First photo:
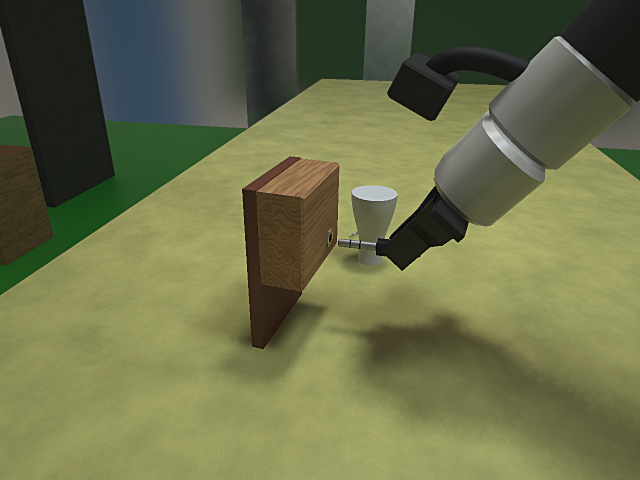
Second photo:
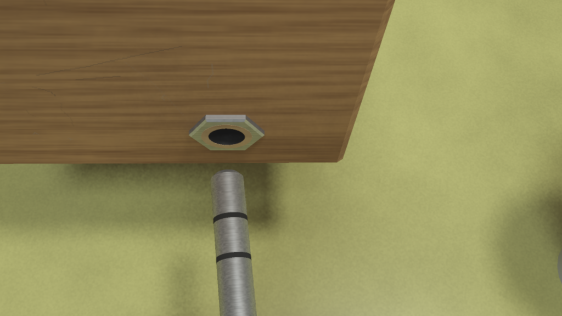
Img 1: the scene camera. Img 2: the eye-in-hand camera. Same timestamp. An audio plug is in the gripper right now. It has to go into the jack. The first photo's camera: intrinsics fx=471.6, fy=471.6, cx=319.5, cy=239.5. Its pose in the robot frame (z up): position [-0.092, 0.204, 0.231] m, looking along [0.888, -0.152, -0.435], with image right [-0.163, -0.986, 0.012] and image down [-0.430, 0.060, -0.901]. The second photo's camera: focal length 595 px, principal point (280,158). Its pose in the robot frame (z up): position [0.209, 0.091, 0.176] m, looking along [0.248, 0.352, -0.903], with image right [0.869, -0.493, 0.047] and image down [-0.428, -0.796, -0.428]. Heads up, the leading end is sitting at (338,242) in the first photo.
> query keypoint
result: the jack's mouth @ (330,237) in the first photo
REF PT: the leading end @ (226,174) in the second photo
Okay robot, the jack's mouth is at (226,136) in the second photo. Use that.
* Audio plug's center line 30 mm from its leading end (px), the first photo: (377,246)
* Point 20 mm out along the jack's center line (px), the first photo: (355,241)
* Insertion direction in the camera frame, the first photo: [-0.95, -0.15, 0.28]
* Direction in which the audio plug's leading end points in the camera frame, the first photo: [-0.97, -0.11, 0.21]
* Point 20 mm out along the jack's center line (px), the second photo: (225,236)
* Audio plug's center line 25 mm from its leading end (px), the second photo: (237,304)
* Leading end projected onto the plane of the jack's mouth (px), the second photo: (227,143)
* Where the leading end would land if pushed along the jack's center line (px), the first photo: (330,241)

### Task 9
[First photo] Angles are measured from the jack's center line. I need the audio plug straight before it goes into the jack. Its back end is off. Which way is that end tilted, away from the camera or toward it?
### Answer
Away from the camera.

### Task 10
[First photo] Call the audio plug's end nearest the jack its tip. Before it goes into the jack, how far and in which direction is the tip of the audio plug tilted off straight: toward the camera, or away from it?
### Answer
4.4° toward the camera

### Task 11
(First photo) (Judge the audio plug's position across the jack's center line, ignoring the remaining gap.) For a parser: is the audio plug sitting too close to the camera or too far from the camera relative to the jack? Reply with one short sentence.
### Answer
It is too far from the camera.

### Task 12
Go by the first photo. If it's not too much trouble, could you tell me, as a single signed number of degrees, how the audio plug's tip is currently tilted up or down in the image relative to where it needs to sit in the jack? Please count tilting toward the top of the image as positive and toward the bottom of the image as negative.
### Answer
-2.6°

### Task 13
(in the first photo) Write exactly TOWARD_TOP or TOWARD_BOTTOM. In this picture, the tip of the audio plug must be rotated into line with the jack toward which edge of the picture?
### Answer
TOWARD_TOP

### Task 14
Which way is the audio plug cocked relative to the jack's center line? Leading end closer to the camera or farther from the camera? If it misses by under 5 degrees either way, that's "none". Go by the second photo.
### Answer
none
